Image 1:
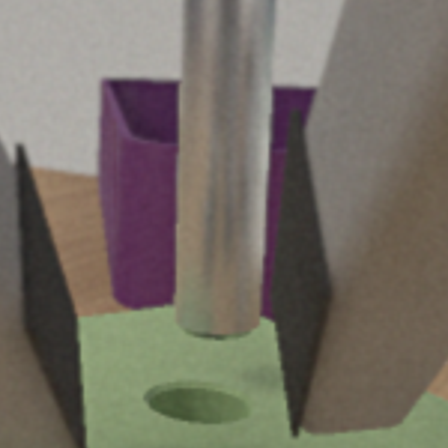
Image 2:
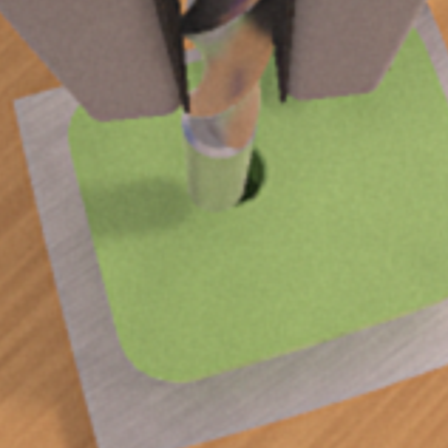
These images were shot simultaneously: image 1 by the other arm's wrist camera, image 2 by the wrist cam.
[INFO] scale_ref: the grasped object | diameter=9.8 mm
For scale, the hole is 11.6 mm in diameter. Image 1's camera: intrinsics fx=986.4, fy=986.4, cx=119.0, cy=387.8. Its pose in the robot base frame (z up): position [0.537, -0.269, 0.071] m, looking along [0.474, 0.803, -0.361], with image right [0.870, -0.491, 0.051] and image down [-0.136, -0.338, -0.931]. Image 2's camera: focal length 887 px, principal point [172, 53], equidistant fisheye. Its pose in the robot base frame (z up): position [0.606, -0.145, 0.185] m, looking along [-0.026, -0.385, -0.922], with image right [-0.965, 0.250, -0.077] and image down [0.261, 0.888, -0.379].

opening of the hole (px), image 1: [200, 401]
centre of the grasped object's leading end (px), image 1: [217, 329]
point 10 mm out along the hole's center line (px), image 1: [207, 316]
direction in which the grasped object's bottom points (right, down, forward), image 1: [0.00, 0.94, 0.35]
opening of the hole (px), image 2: [232, 172]
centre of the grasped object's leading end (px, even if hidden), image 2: [215, 185]
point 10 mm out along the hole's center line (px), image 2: [231, 157]
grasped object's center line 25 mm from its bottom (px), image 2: [217, 148]
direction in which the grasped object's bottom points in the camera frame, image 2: [0.03, 0.35, 0.93]
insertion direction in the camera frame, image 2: [0.08, 0.38, 0.92]
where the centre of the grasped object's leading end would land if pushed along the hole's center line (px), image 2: [216, 195]
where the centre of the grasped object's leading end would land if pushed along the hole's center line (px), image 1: [211, 386]
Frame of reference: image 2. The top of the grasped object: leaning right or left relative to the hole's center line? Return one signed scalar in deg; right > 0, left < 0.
+3
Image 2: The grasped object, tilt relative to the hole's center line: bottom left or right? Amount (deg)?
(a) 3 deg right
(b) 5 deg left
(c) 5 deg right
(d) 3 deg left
d
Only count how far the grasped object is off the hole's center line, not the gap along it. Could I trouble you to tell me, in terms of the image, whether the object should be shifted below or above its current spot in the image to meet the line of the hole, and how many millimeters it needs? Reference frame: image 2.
Above, 4 mm
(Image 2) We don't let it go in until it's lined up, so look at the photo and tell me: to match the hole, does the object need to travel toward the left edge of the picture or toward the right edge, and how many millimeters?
Toward the right edge, 3 mm
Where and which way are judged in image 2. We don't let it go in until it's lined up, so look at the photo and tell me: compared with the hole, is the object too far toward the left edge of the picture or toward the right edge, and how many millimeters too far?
Toward the left edge, 3 mm
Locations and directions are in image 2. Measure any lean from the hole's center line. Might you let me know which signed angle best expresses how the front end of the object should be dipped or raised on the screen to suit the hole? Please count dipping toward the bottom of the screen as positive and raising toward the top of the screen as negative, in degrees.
+2°
